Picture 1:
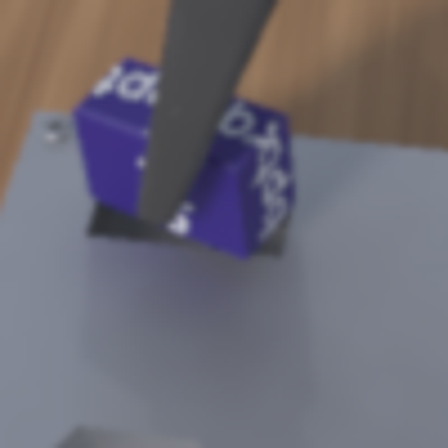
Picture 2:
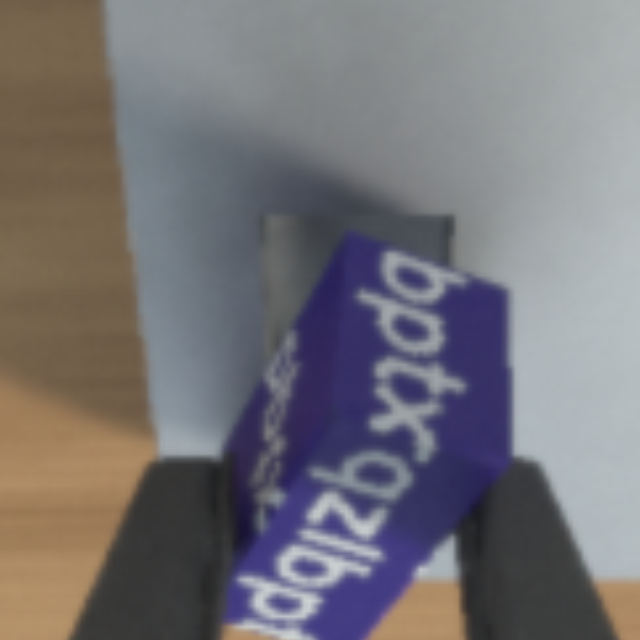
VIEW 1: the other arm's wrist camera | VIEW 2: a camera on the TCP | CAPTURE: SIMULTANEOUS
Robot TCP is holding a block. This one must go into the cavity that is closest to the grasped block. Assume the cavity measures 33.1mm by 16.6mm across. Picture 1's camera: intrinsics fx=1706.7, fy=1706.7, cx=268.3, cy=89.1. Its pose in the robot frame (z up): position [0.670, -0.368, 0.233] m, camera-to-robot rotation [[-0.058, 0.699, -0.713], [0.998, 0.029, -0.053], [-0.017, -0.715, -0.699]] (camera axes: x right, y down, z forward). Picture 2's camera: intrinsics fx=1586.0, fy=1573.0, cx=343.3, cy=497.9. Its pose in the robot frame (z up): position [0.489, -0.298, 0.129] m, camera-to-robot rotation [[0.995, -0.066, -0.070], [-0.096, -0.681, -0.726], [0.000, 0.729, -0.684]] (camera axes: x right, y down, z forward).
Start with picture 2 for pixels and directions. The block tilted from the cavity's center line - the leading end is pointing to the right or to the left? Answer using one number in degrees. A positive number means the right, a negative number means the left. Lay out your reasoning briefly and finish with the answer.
Leading end at [355, 369]
20 mm back along its center line: [343, 540]
If it were straight, that would be at [357, 530]
The difference has a component of 13.9 px to the left
At about 11.99 px/mm, that's 13.9 / 11.99 = 1.2 mm
Its rear end leans asin(1.2 / 20) = 3° that way, so its leading end points to the right
Answer: 3
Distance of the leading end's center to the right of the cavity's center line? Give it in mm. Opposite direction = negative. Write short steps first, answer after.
Leading end at [355, 369], cavity at [355, 358]
Gap along the axis ≈ 1.6 mm
Pushed straight in, it lands at [355, 357]
Its miss has a component of 0.1 px to the right
Scale that way ≈ 10.82 px/mm
Offset = 0.1 / 10.82 = 0.0 mm
Answer: 0.0
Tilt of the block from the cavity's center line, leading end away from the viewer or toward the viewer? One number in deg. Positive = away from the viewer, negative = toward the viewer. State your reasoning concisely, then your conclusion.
If it were straight, the block would be seen about 42° from end-on
It's seen about 46° from end-on
Its rear end leans 46 - 42 = 4° away from the viewer, so its leading end points toward the viewer
Answer: -4
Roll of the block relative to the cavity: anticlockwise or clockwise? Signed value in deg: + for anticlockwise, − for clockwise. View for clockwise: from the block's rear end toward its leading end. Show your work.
Across its leading end, its midline runs from [286, 346] to [423, 392]
Matched to the cavity, that would run from [281, 366] to [430, 372]
So it's rolled about 23° clockwise
Answer: -23
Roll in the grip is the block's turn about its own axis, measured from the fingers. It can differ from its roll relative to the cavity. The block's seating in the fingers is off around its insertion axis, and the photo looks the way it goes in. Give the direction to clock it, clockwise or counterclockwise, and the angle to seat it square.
counterclockwise, 23°
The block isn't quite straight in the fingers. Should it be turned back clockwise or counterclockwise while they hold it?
It should be turned back counterclockwise, 23 degrees.
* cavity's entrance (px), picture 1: [192, 209]
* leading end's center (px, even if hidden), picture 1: [192, 202]
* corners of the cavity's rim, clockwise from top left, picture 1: [107, 163], [297, 182], [282, 257], [84, 236]
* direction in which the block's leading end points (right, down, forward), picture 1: [0.08, 0.76, 0.65]
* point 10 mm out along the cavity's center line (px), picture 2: [356, 433]
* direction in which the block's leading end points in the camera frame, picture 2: [0.06, -0.77, 0.63]
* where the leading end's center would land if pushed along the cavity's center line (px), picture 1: [192, 209]
